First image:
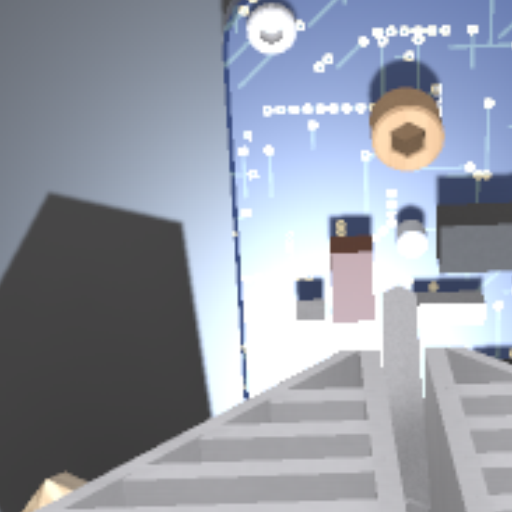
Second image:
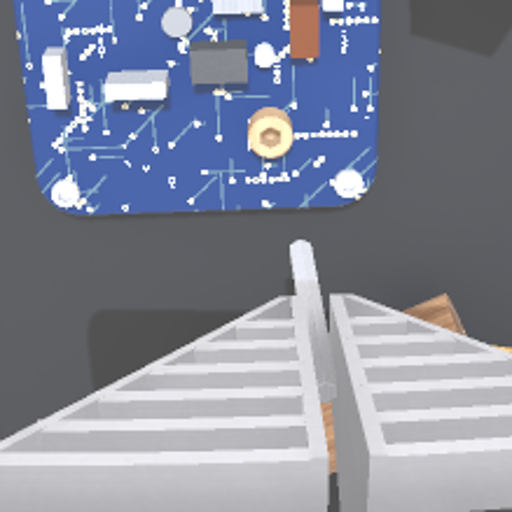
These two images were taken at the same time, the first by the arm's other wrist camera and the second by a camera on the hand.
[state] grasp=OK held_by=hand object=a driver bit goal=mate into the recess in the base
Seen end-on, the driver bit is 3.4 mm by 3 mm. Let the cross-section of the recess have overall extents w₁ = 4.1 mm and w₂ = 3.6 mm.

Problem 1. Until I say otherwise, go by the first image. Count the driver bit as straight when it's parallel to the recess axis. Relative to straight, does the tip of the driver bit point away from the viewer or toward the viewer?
away
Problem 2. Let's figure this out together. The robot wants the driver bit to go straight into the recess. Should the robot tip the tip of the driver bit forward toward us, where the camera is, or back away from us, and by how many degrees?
Forward toward us, 2.5 degrees.
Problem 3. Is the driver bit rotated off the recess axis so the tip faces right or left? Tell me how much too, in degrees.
right, 2.0 degrees
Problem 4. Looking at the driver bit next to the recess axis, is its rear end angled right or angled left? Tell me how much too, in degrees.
left, 2.0 degrees
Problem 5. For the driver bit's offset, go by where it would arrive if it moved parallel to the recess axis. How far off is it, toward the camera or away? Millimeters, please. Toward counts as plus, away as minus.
+2.0 mm
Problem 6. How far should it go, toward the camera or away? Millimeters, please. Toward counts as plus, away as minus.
-2.0 mm
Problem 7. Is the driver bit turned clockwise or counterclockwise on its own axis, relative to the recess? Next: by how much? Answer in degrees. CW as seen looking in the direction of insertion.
0.0 degrees
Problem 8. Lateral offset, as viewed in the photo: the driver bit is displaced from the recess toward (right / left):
Left
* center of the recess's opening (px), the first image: (408, 140)
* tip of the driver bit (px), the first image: (398, 300)
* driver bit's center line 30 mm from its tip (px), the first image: (408, 503)
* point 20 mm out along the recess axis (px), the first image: (422, 227)
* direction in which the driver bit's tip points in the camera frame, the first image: [0.02, -0.47, 0.88]
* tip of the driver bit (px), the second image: (300, 248)
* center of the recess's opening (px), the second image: (270, 138)
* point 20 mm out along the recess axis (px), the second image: (273, 188)
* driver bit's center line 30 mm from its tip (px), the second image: (323, 383)
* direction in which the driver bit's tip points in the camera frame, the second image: [-0.07, -0.53, 0.84]
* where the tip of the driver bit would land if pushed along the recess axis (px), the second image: (289, 146)
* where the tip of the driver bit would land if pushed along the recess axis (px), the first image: (377, 127)
